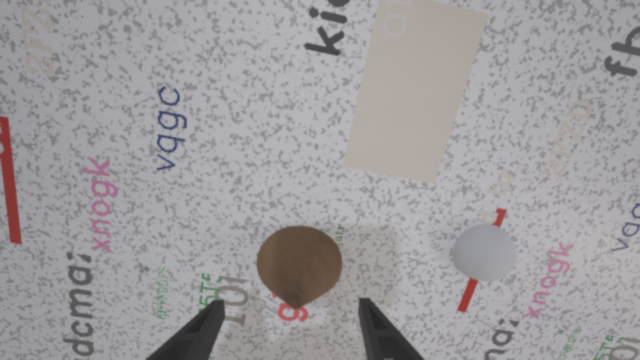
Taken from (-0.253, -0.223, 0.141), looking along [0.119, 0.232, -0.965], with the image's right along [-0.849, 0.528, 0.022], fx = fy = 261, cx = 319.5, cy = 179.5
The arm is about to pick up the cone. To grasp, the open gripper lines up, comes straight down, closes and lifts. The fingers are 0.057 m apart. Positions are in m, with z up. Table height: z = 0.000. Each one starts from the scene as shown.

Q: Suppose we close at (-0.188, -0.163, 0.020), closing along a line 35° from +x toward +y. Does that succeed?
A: No.

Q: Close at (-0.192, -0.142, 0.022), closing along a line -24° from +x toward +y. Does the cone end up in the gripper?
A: No.
